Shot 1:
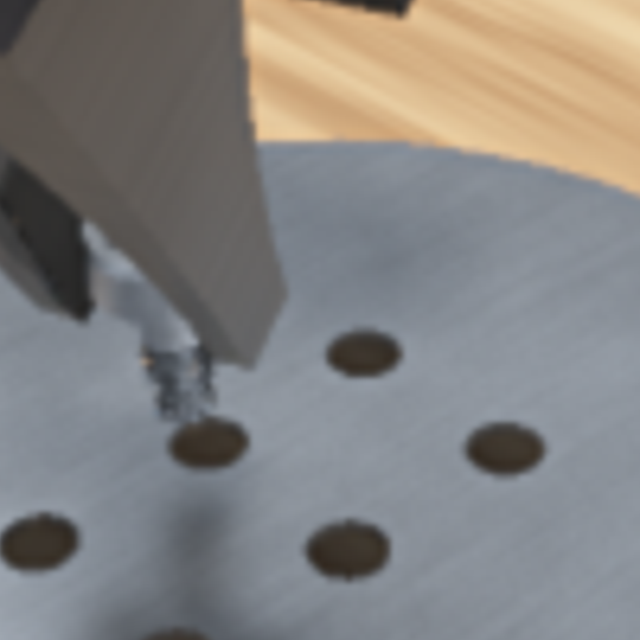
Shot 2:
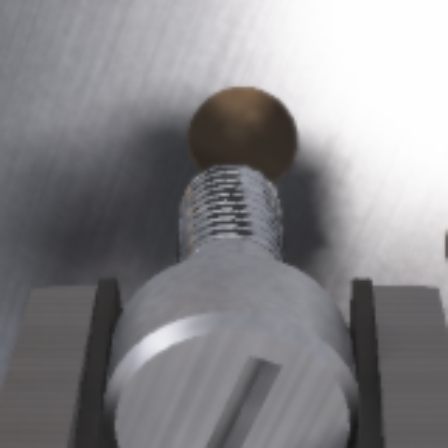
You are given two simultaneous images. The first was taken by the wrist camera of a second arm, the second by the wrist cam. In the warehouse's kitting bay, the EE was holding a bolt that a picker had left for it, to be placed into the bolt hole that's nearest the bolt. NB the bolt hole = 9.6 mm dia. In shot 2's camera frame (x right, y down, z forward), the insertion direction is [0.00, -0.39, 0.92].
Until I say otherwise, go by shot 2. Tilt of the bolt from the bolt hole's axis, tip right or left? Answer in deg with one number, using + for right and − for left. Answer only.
-3
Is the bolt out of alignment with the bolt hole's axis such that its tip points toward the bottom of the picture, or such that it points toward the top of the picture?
Up
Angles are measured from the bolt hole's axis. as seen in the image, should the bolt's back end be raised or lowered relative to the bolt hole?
it should be raised.
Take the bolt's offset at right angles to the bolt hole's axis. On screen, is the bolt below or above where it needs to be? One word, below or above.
below
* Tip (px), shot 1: (183, 399)
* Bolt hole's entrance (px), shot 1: (208, 443)
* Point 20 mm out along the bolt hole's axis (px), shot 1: (196, 306)
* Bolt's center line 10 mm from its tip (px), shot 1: (172, 340)
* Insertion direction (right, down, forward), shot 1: [0.01, 0.75, 0.66]
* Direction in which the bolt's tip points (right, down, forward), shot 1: [0.04, 0.62, 0.79]
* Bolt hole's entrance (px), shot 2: (242, 140)
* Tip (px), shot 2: (230, 207)
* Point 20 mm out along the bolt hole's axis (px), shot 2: (232, 207)
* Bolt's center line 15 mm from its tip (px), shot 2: (231, 307)
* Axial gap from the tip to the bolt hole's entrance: 8.9 mm
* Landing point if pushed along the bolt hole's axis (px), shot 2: (235, 177)
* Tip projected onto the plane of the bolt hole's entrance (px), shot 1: (189, 458)
